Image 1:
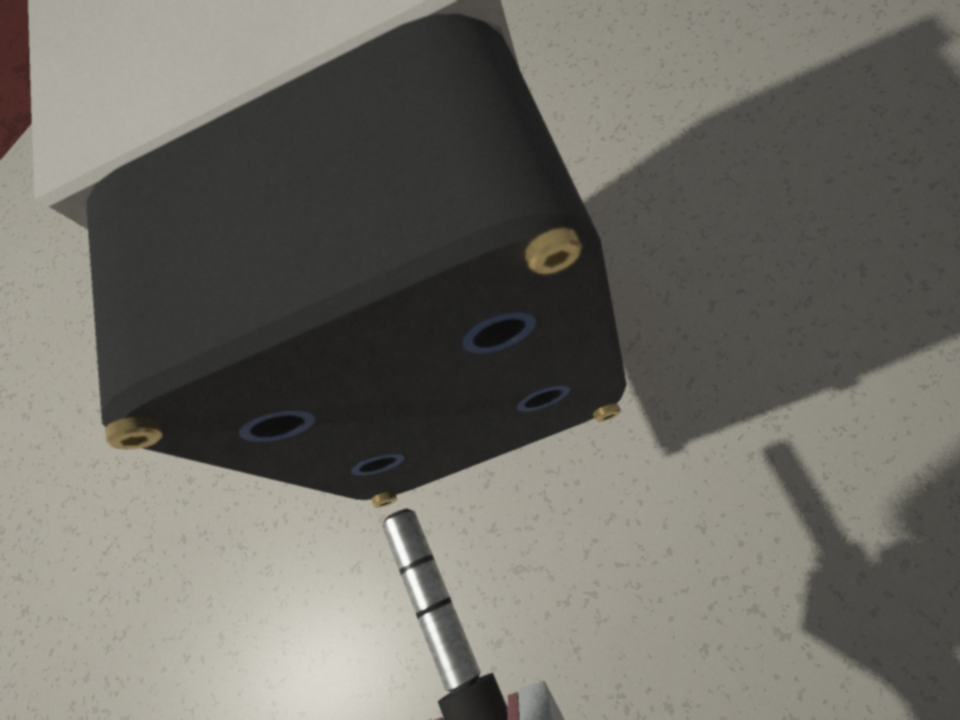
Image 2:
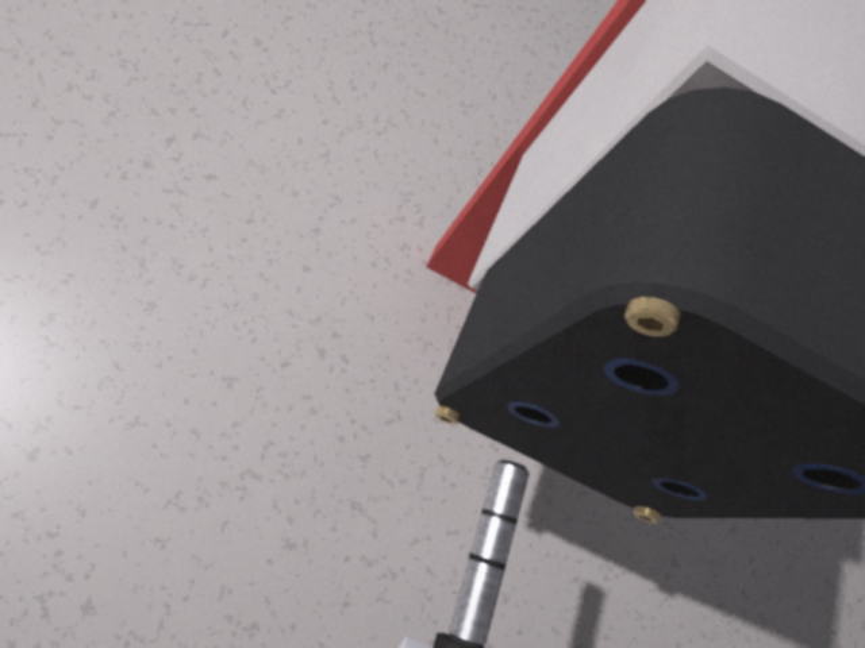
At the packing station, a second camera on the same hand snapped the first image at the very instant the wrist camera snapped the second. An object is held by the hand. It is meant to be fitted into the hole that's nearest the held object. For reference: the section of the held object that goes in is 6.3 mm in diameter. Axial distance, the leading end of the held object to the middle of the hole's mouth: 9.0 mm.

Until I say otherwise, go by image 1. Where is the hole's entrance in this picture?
(378, 464)
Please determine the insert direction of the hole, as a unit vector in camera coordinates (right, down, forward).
[-0.30, -0.87, 0.39]
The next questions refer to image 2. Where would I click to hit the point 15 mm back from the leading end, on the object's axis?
(490, 549)
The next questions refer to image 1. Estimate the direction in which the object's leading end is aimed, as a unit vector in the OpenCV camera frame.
[-0.42, -0.85, 0.34]
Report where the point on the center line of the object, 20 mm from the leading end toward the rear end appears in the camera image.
(441, 625)
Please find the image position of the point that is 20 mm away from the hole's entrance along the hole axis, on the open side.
(406, 576)
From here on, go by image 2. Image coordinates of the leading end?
(513, 463)
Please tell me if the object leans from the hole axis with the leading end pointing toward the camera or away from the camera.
toward
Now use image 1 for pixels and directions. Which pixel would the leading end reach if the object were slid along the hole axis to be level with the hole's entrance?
(384, 465)
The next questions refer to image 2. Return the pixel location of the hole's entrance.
(532, 414)
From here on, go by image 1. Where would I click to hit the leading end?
(396, 513)
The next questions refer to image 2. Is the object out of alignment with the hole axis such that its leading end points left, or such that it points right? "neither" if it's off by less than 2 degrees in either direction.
left
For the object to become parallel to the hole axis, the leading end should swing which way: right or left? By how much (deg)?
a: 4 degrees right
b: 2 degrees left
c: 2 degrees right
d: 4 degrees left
a
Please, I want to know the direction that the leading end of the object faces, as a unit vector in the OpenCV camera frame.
[0.30, -0.90, 0.31]
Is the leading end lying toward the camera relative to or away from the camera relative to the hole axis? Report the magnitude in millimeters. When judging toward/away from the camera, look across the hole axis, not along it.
1.9 mm away
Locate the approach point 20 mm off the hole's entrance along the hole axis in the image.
(495, 522)
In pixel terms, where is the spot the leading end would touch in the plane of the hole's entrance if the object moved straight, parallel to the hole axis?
(529, 417)
